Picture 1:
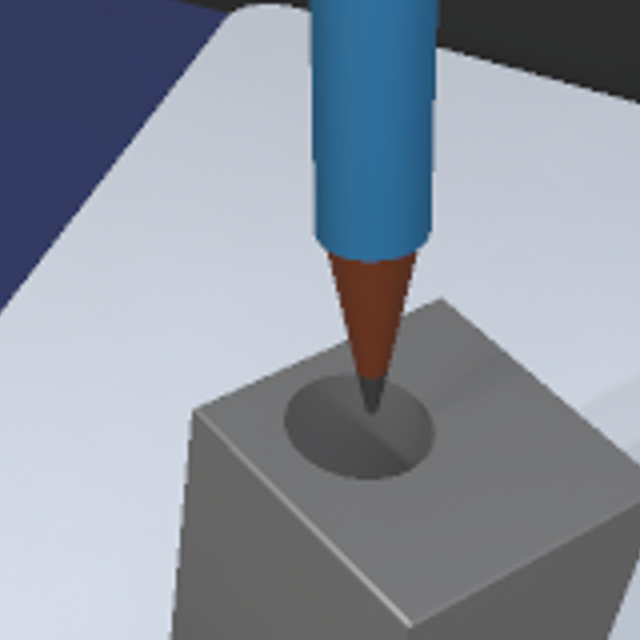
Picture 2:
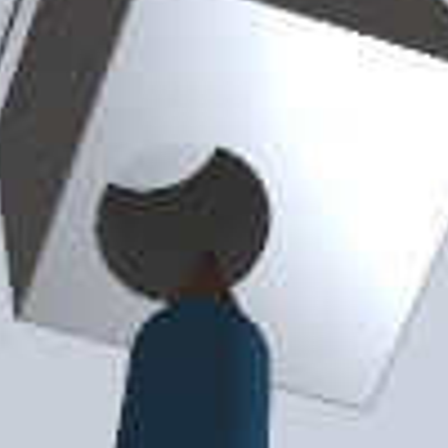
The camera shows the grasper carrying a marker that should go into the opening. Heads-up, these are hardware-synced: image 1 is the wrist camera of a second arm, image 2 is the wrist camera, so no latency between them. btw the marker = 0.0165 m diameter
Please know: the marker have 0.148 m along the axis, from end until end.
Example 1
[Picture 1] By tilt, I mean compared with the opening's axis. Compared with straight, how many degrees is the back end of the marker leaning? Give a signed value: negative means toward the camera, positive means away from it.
+6°
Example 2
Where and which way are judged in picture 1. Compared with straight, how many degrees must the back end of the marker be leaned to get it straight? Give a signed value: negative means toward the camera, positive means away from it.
-6°
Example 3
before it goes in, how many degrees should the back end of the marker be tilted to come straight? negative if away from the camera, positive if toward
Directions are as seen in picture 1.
+6°
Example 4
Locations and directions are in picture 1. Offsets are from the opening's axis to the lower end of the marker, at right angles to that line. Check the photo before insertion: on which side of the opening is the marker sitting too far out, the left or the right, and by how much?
The right, 1.5 mm
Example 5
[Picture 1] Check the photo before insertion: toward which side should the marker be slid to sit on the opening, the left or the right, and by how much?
The left, 1.5 mm
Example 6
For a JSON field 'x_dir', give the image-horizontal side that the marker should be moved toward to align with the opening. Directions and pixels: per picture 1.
left
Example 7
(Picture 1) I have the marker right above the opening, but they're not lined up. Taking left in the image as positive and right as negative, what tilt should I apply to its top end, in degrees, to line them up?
-9°
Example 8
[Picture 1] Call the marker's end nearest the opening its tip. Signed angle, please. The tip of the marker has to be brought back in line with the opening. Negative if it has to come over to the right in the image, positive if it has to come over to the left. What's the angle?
9°
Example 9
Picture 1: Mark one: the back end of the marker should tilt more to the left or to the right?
right
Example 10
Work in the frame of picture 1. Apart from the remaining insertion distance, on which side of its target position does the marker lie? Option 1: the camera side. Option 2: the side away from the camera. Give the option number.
1
